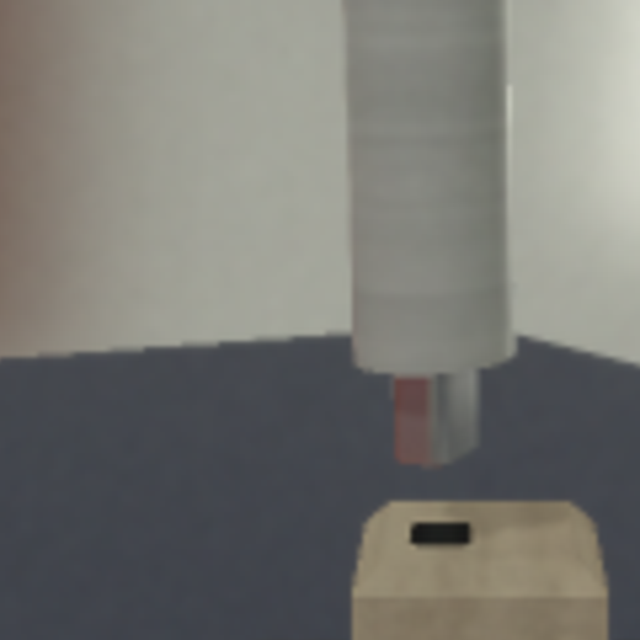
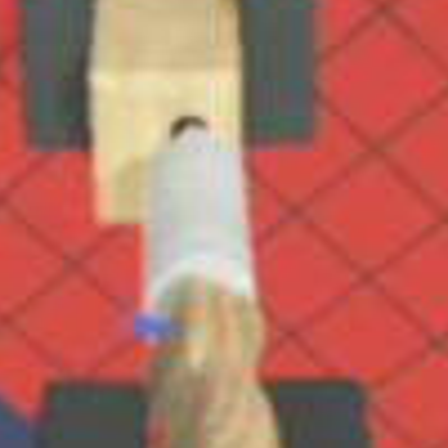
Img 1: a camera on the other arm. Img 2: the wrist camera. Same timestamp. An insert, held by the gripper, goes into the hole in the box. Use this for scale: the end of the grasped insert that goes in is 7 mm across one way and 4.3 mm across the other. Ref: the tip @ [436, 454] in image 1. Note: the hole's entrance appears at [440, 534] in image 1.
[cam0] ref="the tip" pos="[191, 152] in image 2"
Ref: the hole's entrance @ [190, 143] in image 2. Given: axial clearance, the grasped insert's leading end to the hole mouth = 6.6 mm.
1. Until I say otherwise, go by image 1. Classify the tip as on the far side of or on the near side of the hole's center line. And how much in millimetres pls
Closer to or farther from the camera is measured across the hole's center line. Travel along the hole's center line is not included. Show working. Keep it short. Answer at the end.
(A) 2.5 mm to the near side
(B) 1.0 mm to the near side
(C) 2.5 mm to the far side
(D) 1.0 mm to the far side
Image 1: tip at [436, 454], hole at [440, 534]
Image 2: tip at [191, 152], hole at [190, 143]
Let g be the gap along the axis, d the offset away from image 1's camera, and s the offset to the right in image 1
s ≈ -0.3 mm
In image 1 it looks 5.7 mm out along the axis: 0.97 g + 0.25 d = 5.7
In image 2 it looks 1.0 mm out along the axis: 0.49 g + 0.87 d + 0.03 s = 1.0
Solving: g = 6.5 mm, d = -2.5 mm
=> A
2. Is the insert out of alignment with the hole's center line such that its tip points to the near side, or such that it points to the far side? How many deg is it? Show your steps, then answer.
If it were straight, the insert would be seen about 77° from end-on
It's seen about 76° from end-on
Its rear end leans 77 - 76 = 1° to the near side, so its tip points to the far side
=> Far side, 1 deg
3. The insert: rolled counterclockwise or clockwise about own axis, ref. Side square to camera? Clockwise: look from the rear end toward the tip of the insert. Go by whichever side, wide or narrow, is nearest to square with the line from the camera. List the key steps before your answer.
Across its tip, its midline runs from [409, 451] to [463, 456]
Square to the camera, that would run from [406, 454] to [466, 453]
So it's rolled about 25° clockwise
=> Clockwise
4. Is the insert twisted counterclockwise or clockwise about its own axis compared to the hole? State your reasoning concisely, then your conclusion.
Across its tip, its midline runs from [409, 451] to [463, 456]
Matched to the hole, that would run from [406, 454] to [466, 453]
So it's rolled about 24° clockwise
=> Clockwise
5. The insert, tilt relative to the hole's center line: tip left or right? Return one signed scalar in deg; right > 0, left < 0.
1
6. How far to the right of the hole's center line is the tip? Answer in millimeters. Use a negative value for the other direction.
-0.3
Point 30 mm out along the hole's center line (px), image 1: [439, 119]
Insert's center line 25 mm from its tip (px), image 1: [428, 99]
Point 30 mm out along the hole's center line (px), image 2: [190, 280]
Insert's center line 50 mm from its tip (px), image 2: [202, 404]
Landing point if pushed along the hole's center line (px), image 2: [191, 125]
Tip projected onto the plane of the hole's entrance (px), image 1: [437, 542]
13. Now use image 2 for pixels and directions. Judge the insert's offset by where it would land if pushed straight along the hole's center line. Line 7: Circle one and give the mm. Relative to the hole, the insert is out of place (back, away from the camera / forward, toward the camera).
Forward, toward the camera, 2.5 mm
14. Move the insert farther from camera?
Yes
